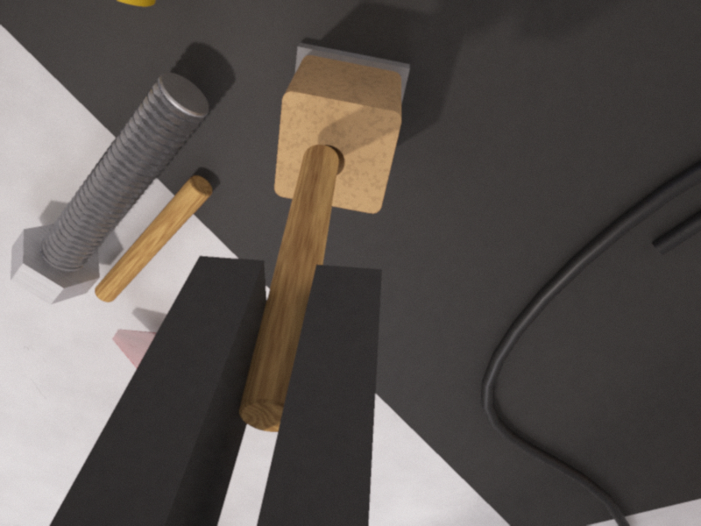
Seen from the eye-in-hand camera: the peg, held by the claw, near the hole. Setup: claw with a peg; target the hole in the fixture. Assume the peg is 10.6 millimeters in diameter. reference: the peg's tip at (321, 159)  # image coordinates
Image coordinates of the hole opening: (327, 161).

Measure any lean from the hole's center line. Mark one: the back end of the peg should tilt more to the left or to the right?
left
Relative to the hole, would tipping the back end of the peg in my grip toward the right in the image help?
No
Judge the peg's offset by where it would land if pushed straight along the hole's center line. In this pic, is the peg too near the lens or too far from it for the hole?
Too near
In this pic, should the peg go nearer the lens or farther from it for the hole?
Farther
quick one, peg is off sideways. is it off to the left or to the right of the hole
to the left
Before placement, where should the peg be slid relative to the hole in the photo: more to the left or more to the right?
It should be slid more to the right.
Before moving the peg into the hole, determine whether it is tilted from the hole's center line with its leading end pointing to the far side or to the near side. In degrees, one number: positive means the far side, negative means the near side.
-5
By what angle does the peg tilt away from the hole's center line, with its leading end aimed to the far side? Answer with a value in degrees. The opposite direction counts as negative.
-5
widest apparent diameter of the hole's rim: 36 px
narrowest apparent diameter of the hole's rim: 32 px
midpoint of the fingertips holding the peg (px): (293, 302)
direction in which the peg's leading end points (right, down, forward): [0.07, -0.68, 0.73]
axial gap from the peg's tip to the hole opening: 6.9 mm
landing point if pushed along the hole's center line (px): (323, 149)
